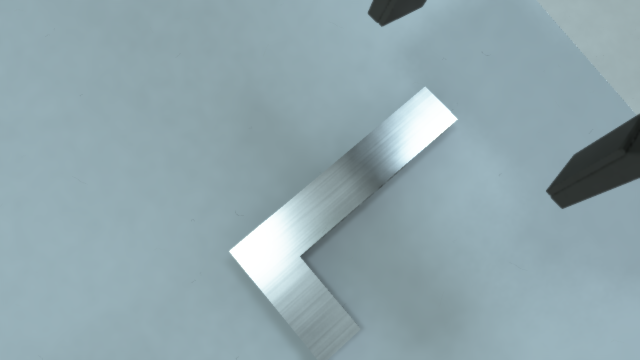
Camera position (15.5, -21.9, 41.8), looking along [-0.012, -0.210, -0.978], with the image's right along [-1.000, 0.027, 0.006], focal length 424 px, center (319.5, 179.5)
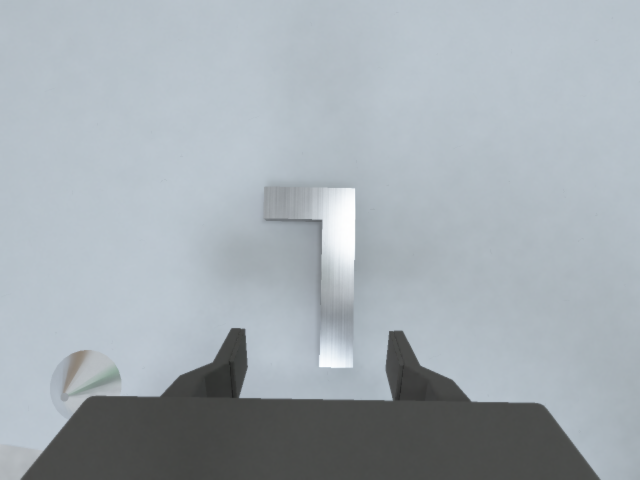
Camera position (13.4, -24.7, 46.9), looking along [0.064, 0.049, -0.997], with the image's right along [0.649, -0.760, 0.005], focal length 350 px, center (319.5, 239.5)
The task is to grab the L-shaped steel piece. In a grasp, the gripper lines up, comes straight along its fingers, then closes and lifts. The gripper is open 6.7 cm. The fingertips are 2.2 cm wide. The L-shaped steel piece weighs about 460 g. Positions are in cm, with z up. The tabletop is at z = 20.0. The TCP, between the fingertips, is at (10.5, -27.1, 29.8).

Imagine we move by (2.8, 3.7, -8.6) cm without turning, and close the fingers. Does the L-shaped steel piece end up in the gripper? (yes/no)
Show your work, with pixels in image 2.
Open fingertips: (257, 258) and (349, 260)
Their height above the table: 1.1 cm
Way in: a finger hits the L-shaped steel piece at (353, 278).
Answer: no

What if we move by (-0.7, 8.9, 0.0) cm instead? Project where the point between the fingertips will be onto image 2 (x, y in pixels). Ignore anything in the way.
(169, 239)

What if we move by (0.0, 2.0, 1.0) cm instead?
(283, 325)

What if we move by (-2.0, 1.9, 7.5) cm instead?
(213, 425)
